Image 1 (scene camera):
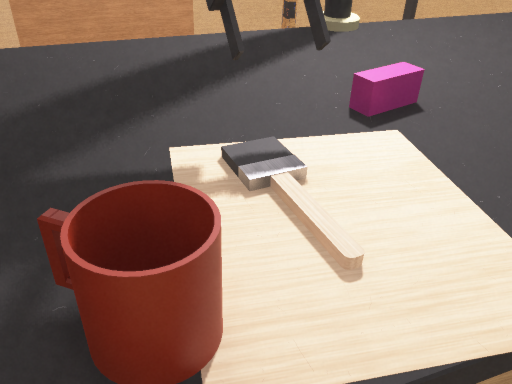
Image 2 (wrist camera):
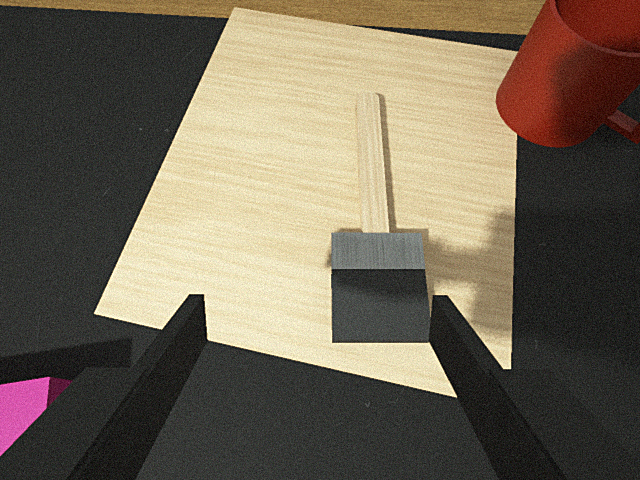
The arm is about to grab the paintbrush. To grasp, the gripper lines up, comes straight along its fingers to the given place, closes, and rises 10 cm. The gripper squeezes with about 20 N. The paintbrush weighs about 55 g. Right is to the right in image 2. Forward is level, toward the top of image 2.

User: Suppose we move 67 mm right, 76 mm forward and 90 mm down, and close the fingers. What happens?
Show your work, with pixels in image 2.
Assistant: Open fingertips: (350, 236) and (481, 237)
Their height above the table: 11 mm
Way in: a finger hits the paintbrush at (350, 253).
Answer: A finger hits the paintbrush on the way in.

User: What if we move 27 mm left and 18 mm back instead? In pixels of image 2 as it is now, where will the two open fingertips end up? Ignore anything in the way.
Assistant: (129, 363) and (363, 364)
